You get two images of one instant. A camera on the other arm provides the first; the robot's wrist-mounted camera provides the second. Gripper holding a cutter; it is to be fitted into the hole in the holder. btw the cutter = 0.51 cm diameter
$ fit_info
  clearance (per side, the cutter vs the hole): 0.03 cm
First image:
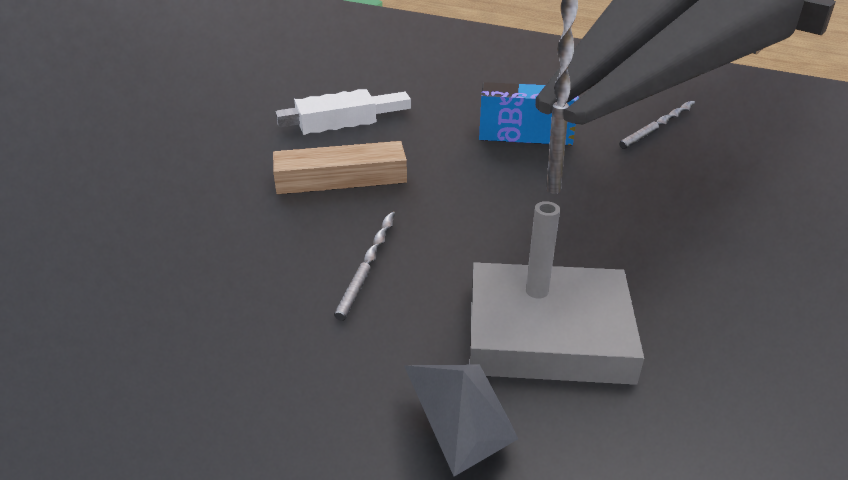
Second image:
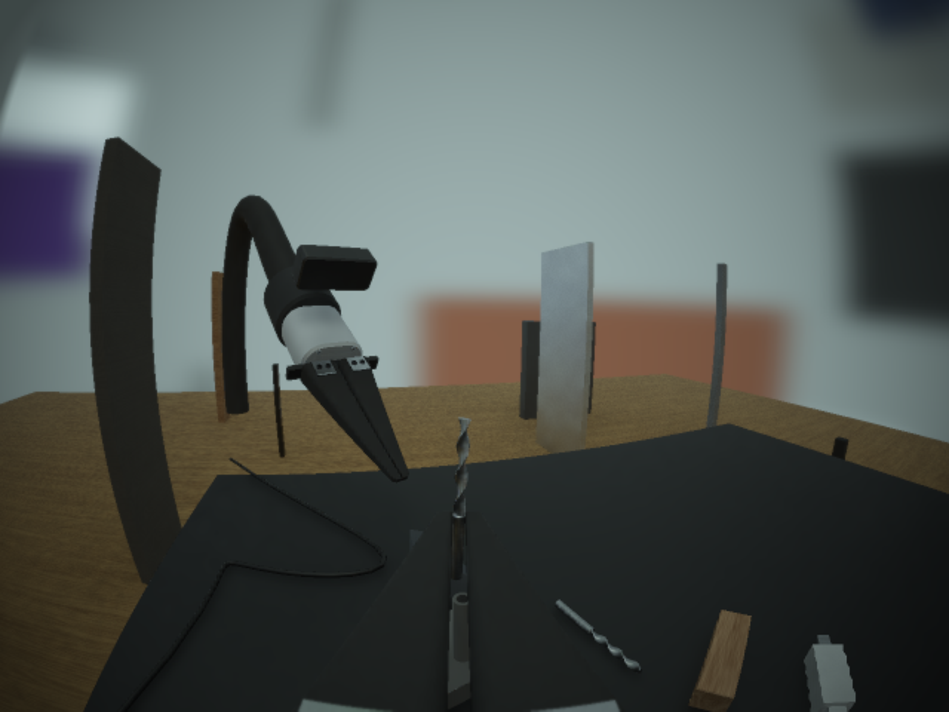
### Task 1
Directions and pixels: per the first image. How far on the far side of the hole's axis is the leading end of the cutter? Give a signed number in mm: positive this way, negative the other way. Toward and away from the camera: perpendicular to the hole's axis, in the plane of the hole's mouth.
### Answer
-3.8
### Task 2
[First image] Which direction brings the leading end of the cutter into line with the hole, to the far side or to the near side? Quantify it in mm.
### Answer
far side, 3.8 mm
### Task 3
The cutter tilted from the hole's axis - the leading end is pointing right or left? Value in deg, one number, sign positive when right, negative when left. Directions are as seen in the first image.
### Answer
2
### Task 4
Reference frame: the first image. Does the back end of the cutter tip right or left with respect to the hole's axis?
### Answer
left
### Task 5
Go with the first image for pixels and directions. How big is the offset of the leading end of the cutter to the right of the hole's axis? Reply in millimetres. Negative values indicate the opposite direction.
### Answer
1.3
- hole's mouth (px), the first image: (547, 208)
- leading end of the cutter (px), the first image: (553, 190)
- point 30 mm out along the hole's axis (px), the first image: (556, 134)
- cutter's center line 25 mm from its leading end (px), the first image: (559, 125)
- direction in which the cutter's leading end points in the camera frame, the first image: [0.03, 0.81, 0.58]
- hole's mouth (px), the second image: (462, 598)
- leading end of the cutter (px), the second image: (456, 577)
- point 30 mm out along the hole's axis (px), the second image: (463, 543)
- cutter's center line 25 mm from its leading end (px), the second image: (458, 529)
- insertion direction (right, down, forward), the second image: [-0.02, 0.99, 0.12]
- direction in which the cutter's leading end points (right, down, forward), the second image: [-0.06, 0.99, 0.12]
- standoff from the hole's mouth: 10.1 mm
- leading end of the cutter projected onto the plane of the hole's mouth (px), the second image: (456, 594)
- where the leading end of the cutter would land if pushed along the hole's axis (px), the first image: (550, 214)
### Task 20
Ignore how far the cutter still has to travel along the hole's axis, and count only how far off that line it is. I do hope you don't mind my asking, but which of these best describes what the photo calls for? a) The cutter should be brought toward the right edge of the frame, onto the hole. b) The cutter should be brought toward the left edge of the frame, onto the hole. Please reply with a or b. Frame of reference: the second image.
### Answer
a
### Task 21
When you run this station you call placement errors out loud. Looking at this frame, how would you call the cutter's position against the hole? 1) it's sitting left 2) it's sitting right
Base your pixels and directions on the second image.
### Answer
1
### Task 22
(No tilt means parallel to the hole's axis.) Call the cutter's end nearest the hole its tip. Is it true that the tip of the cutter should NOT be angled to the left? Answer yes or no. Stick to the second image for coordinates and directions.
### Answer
yes
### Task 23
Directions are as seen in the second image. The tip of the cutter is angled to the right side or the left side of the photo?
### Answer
It is angled to the left side.
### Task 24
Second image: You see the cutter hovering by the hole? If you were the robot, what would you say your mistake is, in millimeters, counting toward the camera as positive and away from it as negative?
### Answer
-2.8 mm
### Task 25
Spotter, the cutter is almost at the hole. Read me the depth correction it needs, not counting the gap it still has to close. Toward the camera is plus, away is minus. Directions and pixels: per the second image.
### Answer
+2.8 mm
